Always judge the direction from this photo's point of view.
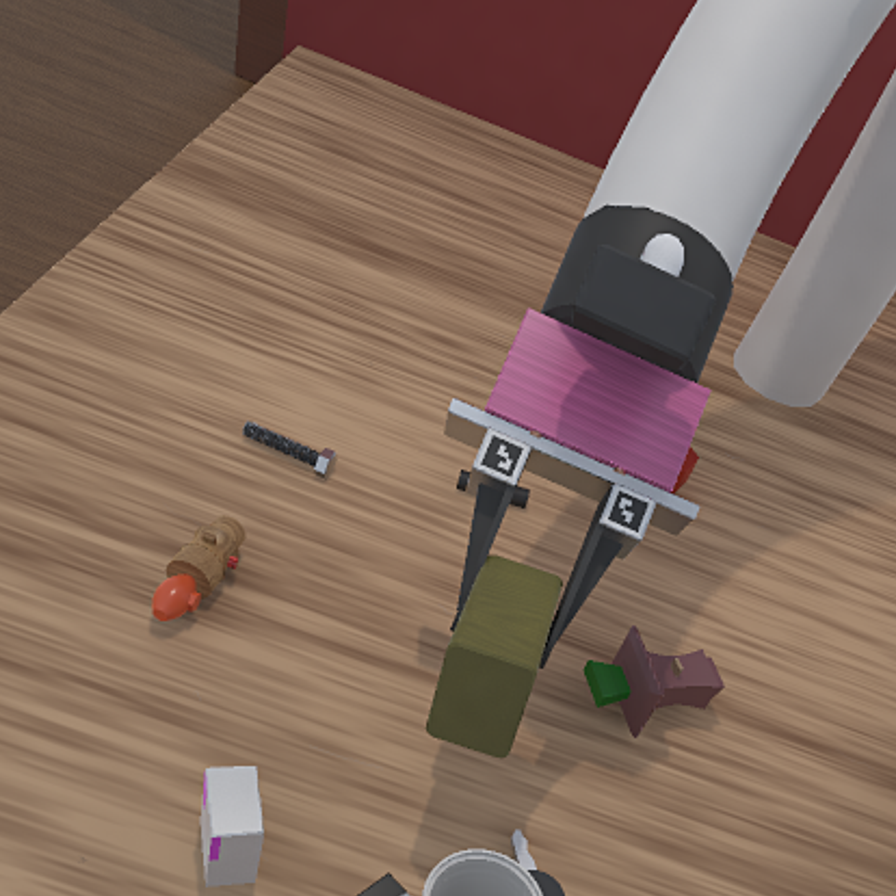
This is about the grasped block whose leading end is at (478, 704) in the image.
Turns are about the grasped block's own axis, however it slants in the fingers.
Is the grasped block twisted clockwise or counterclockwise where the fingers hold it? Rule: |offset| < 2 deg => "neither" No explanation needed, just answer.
counterclockwise
